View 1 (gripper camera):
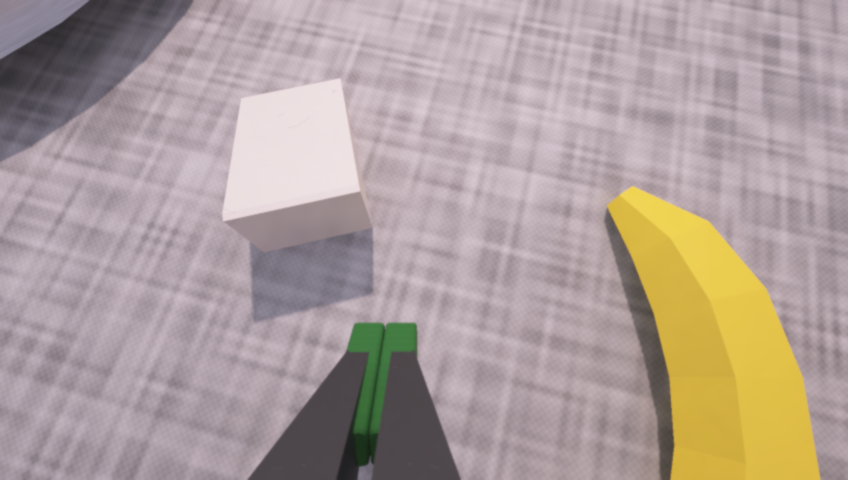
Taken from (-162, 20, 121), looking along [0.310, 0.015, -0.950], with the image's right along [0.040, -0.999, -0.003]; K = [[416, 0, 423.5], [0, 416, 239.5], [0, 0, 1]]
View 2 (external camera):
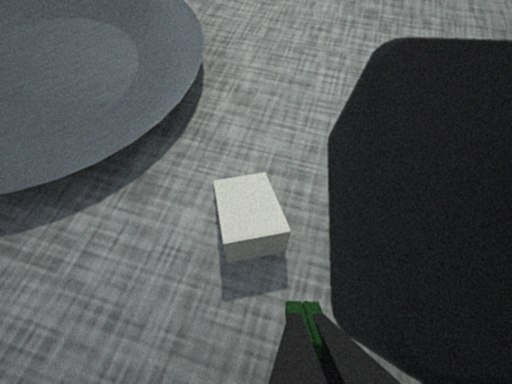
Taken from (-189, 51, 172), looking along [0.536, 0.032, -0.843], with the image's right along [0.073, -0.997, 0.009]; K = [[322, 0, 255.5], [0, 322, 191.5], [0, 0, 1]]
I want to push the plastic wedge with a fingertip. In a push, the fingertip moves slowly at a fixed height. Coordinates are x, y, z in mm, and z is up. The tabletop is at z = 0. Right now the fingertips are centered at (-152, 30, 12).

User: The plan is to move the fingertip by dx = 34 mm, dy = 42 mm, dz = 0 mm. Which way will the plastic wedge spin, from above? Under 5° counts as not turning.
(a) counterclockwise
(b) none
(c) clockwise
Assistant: c

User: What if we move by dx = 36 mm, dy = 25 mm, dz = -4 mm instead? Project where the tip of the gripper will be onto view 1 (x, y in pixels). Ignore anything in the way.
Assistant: (309, 207)

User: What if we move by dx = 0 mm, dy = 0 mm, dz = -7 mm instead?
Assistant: (388, 337)

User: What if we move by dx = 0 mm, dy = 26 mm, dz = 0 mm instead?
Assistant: (286, 332)
